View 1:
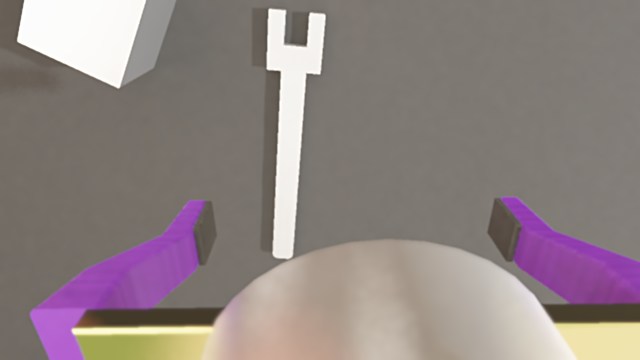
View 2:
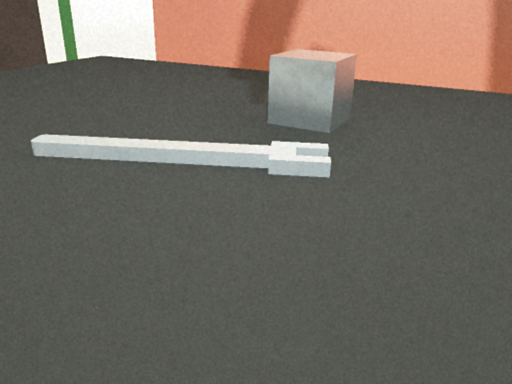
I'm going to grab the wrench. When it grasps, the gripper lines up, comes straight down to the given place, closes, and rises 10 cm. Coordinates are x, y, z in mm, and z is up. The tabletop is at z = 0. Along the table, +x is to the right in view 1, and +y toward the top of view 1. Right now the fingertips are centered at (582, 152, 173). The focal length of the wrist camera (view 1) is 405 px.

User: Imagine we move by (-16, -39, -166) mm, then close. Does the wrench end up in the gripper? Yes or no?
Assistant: Yes

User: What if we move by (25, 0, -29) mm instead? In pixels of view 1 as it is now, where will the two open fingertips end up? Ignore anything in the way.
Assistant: (299, 175) and (526, 173)

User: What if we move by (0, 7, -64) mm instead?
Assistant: (245, 126) and (437, 124)

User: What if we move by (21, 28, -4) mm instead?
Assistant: (281, 128) and (578, 125)
